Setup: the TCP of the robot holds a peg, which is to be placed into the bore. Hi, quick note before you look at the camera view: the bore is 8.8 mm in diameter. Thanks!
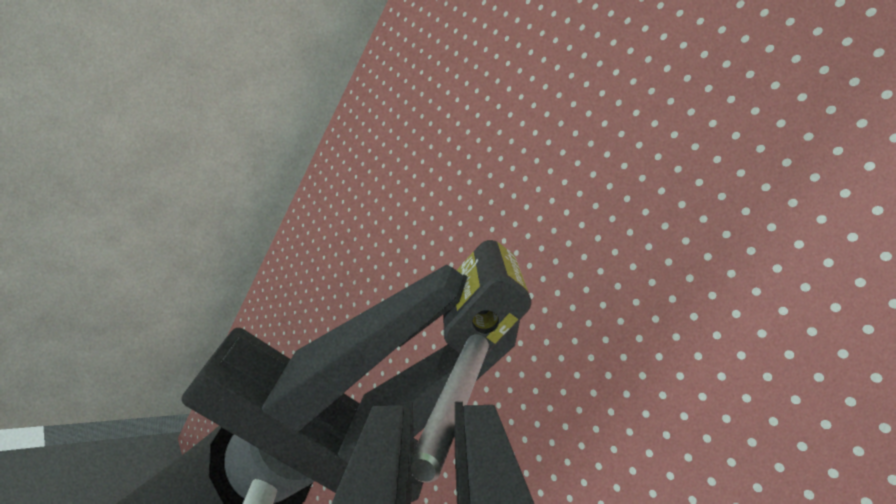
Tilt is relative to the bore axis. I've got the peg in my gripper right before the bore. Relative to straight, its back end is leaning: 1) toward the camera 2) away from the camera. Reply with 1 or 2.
1
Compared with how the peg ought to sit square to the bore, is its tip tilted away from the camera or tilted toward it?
Away from the camera
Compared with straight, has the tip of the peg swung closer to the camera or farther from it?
farther
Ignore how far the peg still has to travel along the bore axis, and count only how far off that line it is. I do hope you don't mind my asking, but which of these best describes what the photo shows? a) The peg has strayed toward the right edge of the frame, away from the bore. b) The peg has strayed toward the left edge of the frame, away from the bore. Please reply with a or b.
b
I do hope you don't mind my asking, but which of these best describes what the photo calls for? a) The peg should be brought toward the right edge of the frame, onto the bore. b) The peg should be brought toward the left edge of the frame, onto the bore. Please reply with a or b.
a
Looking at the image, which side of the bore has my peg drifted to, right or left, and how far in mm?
Left, 3.6 mm
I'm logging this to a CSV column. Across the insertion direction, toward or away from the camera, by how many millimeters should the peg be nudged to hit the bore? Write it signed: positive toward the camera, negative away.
3.3
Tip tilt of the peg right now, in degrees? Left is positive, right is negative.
-13°
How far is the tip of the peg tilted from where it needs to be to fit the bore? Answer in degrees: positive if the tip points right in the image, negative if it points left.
+13°
